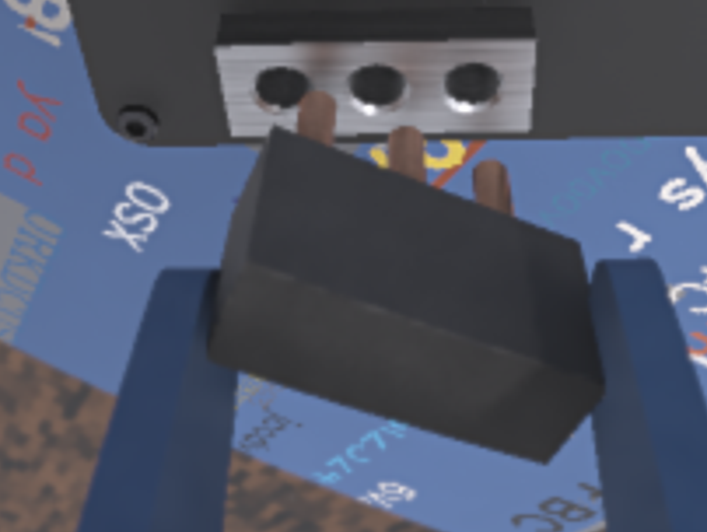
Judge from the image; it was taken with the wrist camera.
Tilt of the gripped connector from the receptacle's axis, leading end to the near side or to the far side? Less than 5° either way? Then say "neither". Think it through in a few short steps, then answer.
If it were straight, the gripped connector would be seen about 45° from end-on
It's seen about 32° from end-on
Its tail end leans 45 - 32 = 13° to the near side, so its leading end points to the far side
Final answer: Far side

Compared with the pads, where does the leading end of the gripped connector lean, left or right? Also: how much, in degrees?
Left, 1°

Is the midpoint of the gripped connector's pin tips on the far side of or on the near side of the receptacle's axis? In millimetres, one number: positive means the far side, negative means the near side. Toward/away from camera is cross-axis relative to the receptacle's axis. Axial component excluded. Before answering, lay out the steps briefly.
Leading end at (405, 141), receptacle at (377, 89)
Gap along the axis ≈ 4.0 mm
Pushed straight in, it lands at (405, 119)
Its miss has a component of 29.4 px to the far side
Scale that way ≈ 5.77 px/mm
Offset = 29.4 / 5.77 = 5.1 mm
Final answer: 5.1

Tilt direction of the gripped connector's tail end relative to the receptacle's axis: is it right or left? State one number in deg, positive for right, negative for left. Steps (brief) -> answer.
Leading end at (405, 141)
30 mm back along its center line: (408, 295)
If it were straight, that would be at (407, 339)
The difference has a component of 0.1 px right
At about 9.59 px/mm, that's 0.1 / 9.59 = 0.0 mm
Its tail end leans asin(0.0 / 30) = 0° that way
Final answer: 0

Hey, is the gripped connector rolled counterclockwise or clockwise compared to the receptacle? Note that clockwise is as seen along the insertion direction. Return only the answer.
Clockwise

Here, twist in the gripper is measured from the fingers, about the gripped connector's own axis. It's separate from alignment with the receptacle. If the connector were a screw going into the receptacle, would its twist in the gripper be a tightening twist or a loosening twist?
It would be a tightening twist of 26 degrees.

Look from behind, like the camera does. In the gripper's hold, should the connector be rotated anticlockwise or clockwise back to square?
It should be rotated anticlockwise by 26 degrees.

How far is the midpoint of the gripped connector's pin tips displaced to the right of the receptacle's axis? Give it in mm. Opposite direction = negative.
3.7

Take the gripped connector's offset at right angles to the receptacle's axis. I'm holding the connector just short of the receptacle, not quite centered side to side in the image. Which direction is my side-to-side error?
Rightward.

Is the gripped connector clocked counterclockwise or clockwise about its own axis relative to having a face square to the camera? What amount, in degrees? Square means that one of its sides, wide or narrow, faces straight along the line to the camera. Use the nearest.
Clockwise, 26°

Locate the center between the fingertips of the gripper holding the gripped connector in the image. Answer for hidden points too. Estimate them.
(409, 297)

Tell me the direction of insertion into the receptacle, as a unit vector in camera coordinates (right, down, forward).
[-0.02, -0.69, 0.72]

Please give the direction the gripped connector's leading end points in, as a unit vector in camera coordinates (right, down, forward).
[-0.03, -0.51, 0.86]

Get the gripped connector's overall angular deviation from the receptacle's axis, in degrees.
13°
